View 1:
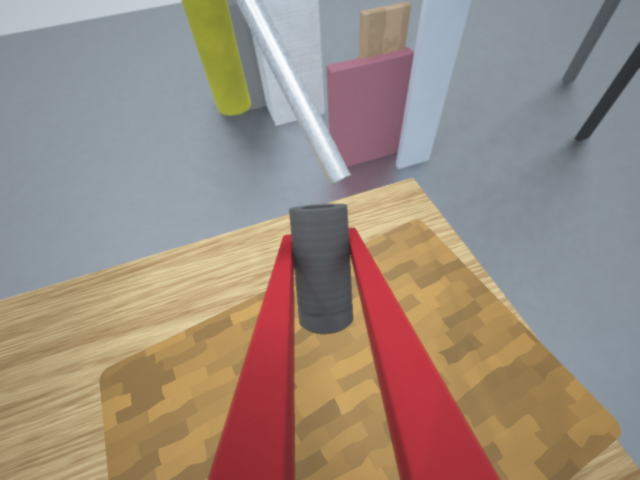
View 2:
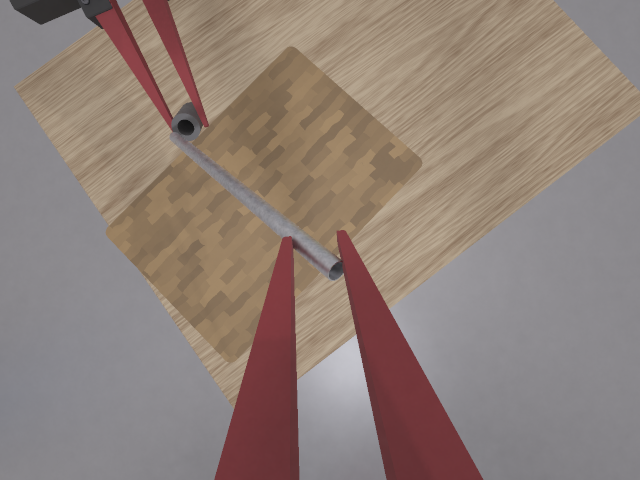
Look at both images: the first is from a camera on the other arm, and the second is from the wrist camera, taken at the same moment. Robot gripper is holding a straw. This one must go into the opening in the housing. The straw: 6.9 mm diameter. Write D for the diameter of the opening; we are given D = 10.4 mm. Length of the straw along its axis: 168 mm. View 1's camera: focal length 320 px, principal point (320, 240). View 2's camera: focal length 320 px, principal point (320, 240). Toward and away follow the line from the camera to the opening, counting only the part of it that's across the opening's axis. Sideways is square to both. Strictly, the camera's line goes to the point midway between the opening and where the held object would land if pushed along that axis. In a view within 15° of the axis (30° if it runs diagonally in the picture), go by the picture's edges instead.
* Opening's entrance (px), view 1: (318, 206)
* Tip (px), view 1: (340, 180)
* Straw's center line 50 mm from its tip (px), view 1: (263, 29)
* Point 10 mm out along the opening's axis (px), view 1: (315, 173)
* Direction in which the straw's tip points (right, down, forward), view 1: [0.46, 0.89, 0.06]
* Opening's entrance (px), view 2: (185, 127)
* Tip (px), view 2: (175, 137)
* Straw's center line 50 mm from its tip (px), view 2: (201, 159)
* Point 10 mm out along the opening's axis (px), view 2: (183, 131)
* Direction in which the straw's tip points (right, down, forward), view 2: [-0.59, -0.45, 0.67]
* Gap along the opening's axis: 7.4 mm
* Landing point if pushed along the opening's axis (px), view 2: (177, 134)
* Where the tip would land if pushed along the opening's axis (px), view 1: (342, 204)

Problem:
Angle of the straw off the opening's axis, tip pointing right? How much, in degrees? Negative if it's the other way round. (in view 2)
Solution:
-18.9

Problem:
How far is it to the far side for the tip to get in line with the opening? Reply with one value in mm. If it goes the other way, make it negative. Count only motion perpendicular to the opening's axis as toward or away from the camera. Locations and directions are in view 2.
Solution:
-7.2

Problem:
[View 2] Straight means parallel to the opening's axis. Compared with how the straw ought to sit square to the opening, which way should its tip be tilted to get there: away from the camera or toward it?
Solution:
Toward it

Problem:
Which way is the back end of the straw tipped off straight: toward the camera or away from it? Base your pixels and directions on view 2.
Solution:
The back end is tipped toward the camera.

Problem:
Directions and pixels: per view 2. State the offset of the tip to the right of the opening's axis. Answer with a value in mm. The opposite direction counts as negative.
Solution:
-2.5

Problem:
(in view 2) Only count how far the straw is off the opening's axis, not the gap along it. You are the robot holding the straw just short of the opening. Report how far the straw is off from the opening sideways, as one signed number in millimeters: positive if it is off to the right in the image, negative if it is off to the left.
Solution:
-2.5 mm
